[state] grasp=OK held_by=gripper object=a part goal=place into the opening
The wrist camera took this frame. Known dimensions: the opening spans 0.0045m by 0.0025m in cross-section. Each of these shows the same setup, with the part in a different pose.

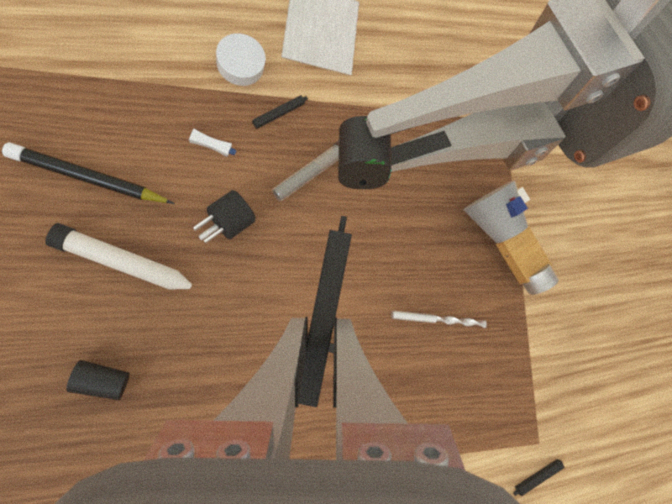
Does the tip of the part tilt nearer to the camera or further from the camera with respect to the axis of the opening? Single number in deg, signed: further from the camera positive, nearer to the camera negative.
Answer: -14
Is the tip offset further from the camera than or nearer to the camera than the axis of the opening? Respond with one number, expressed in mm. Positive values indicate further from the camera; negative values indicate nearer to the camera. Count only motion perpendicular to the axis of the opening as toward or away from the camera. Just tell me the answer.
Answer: -16
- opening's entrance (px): (363, 182)
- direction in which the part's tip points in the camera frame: [0.20, -0.98, 0.02]

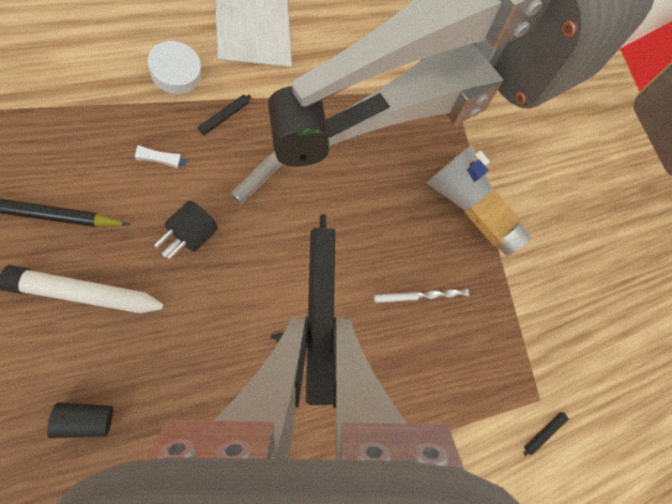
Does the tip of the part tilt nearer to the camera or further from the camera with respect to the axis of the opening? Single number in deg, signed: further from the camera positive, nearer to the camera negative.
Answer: -5
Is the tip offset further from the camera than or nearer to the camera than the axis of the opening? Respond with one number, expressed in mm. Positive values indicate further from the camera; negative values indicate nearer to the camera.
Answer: -2
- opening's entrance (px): (303, 158)
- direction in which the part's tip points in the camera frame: [0.02, -0.98, 0.19]

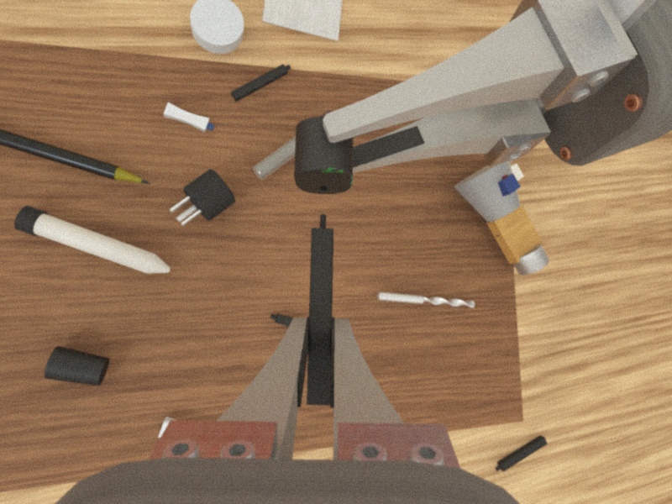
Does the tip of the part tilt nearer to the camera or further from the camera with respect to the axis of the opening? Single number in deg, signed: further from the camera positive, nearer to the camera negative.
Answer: 0
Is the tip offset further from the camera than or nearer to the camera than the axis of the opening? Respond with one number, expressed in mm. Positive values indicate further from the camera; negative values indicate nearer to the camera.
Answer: 0
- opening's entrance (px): (323, 188)
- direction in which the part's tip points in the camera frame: [0.02, -0.98, 0.19]

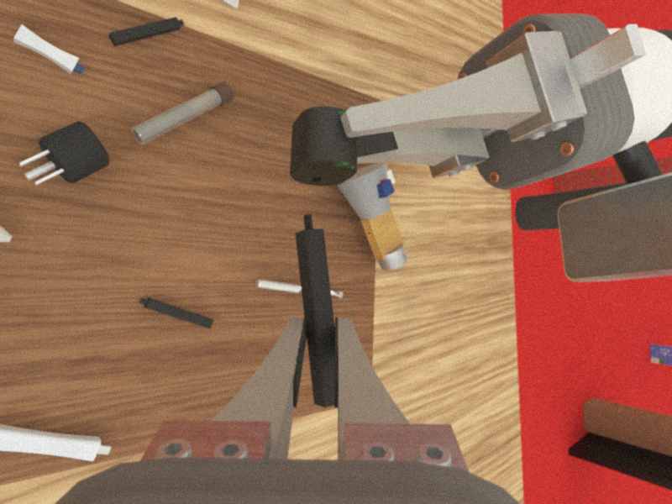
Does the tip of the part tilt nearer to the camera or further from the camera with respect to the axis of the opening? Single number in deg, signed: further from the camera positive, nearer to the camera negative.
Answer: -4
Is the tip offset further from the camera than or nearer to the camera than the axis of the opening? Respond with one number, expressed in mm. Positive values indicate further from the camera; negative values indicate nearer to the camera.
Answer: 1
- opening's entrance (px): (316, 179)
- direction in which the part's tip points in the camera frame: [-0.12, -0.99, 0.08]

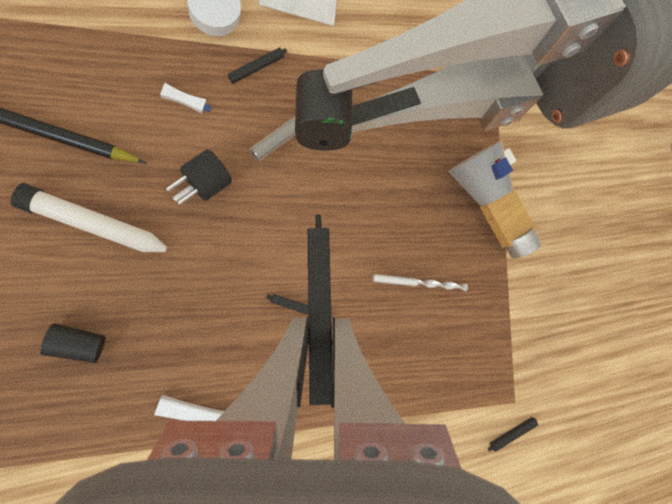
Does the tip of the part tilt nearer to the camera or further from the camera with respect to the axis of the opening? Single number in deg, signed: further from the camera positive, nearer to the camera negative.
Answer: 1
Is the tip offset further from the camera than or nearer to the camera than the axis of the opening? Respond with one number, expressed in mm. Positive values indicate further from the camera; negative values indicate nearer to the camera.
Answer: 0
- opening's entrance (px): (323, 143)
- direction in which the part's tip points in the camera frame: [-0.03, -0.98, 0.20]

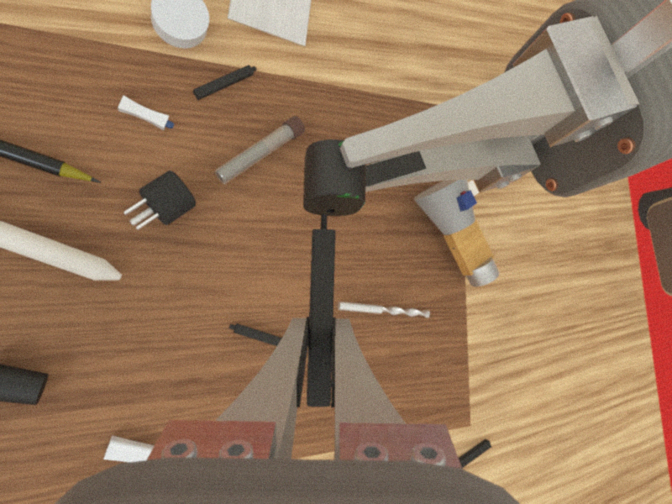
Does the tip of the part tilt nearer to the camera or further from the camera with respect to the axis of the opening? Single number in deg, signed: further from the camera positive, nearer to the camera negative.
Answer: -7
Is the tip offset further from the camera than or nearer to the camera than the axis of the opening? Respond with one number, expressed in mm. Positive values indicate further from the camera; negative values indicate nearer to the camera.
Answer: -1
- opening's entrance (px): (330, 211)
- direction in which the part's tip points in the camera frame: [0.03, -1.00, 0.07]

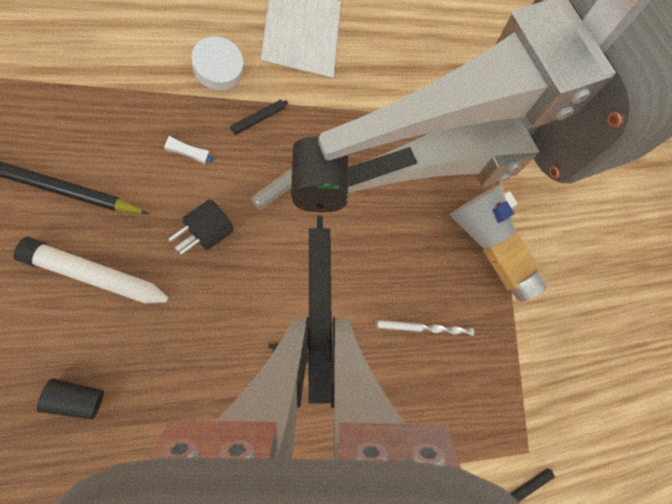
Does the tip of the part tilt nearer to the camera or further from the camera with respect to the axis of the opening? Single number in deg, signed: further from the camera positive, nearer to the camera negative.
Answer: 0
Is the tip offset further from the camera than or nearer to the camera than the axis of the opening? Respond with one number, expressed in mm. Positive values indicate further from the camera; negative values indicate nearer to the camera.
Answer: -1
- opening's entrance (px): (320, 206)
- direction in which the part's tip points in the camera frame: [-0.01, -0.96, 0.27]

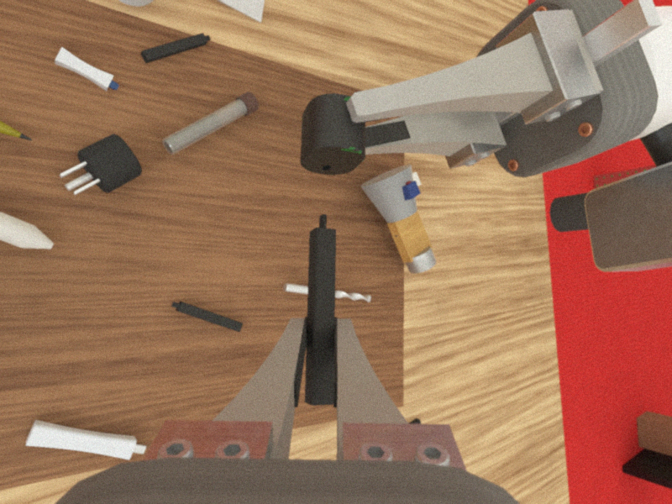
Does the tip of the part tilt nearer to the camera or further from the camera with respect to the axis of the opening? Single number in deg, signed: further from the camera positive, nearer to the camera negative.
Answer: 0
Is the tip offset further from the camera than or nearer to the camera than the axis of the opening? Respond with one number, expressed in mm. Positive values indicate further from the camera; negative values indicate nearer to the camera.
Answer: 3
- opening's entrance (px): (326, 167)
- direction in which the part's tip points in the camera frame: [0.02, -0.98, 0.19]
